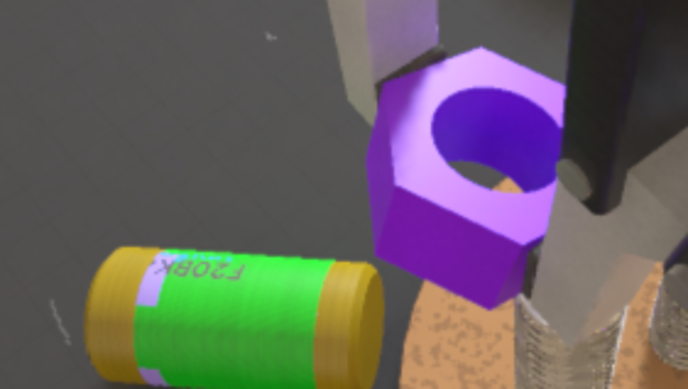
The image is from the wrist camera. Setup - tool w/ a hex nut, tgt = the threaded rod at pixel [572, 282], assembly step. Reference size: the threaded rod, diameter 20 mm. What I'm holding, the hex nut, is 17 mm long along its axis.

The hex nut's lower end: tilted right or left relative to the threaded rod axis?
left
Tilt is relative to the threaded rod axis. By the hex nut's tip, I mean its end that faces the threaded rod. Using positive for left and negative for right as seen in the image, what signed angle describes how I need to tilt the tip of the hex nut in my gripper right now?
-16°
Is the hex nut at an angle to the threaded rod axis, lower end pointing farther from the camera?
no
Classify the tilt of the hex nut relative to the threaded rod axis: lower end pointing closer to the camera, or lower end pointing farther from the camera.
closer
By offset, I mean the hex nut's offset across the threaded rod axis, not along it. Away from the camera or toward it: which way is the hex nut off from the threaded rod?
away
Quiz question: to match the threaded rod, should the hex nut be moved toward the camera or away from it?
Toward it
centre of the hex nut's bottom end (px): [471, 210]
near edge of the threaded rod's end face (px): [573, 331]
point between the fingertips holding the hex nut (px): [481, 193]
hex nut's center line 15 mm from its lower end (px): [496, 147]
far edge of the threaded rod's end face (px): [570, 236]
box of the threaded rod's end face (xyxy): [518, 236, 626, 331]
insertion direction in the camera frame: [0.05, 0.55, 0.84]
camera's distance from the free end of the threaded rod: 15.4 cm
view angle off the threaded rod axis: 29 deg
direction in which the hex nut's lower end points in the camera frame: [-0.23, 0.60, 0.77]
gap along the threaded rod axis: 16 mm
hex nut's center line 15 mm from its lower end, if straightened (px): [466, 152]
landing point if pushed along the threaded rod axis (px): [475, 262]
